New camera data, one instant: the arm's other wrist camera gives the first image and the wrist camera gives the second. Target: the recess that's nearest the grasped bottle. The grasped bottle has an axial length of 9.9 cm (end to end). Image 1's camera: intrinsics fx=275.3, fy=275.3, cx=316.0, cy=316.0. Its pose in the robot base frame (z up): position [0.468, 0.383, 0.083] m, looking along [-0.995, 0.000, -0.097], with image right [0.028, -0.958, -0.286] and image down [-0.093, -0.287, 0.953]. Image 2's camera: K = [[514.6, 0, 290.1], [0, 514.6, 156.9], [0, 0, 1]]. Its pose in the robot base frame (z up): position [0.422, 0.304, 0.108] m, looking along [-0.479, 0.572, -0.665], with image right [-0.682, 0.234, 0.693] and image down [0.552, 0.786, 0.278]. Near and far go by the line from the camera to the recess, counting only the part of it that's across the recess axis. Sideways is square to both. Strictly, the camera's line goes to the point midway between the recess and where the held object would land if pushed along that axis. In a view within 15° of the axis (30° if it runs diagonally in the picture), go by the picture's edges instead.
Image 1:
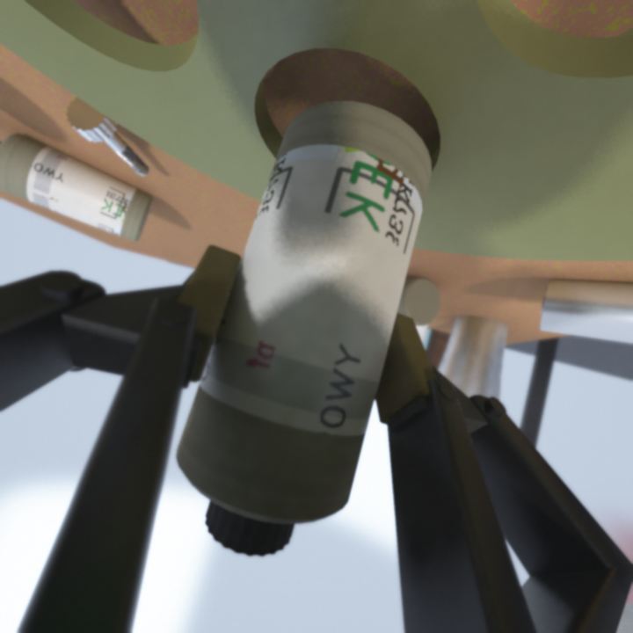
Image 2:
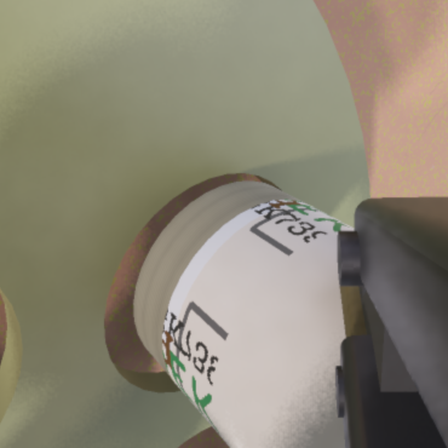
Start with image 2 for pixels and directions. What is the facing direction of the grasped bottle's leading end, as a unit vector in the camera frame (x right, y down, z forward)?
[-0.66, -0.30, 0.69]

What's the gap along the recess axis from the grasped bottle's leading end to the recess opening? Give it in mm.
2.6 mm

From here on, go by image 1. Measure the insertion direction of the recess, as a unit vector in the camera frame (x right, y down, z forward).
[0.29, -0.95, 0.10]

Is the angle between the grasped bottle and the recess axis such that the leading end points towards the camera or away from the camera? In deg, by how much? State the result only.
Away, 2.4°

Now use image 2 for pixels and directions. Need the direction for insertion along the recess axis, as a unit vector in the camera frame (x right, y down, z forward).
[-0.69, -0.28, 0.67]

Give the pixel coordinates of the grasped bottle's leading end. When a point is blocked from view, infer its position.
[222, 270]

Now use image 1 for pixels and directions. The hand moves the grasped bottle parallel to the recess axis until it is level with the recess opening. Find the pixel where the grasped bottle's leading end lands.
[358, 156]

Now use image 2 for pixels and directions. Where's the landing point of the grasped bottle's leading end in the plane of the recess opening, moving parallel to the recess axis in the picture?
[214, 265]

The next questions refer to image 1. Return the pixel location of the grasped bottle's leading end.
[355, 164]

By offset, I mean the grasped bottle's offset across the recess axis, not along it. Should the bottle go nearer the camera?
Yes

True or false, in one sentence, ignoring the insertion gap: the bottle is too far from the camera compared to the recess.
True, it is too far from the camera.

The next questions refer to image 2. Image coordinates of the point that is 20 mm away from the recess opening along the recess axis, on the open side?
[276, 328]

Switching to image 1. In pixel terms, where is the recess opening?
[343, 148]

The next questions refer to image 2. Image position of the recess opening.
[216, 284]

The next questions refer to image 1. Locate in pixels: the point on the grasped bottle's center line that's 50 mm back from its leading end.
[307, 327]

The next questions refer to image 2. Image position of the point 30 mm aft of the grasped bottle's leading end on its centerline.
[318, 346]

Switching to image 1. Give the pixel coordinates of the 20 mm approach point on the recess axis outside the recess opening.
[323, 211]
